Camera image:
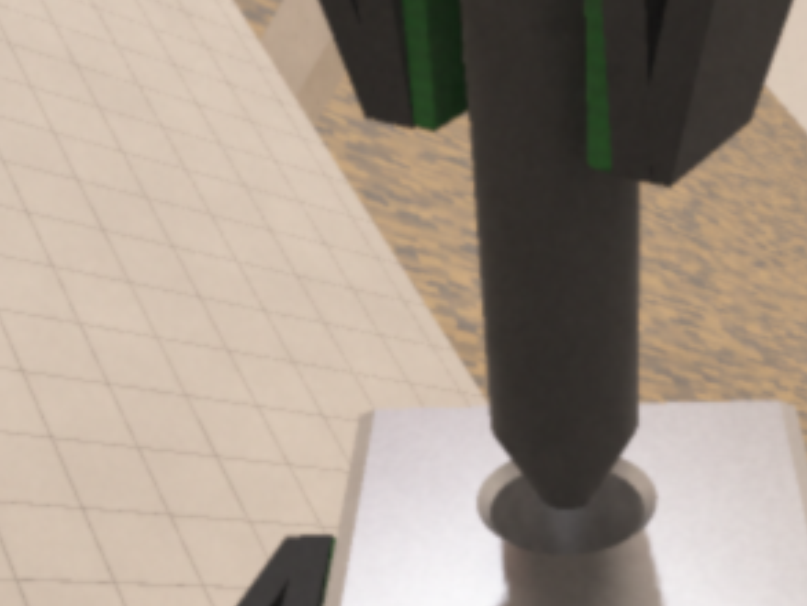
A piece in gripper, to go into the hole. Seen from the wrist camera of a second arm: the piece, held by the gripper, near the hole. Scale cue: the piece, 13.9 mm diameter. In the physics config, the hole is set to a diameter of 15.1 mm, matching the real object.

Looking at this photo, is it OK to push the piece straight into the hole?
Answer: Yes. It's lined up and straight, so guide it straight in.
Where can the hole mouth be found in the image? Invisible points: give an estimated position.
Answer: [566, 498]
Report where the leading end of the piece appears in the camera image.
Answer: [566, 493]
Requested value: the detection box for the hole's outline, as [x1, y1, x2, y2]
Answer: [489, 454, 644, 546]
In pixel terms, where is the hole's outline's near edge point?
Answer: [568, 546]
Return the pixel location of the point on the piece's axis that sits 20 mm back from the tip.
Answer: [561, 309]
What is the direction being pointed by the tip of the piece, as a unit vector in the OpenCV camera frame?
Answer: [0.00, 0.77, 0.64]
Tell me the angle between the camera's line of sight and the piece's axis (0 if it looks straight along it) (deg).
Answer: 54
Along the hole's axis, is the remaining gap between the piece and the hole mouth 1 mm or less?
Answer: Yes
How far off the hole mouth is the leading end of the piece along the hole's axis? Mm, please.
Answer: 0.6 mm
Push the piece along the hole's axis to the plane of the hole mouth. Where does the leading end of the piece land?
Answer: [566, 498]
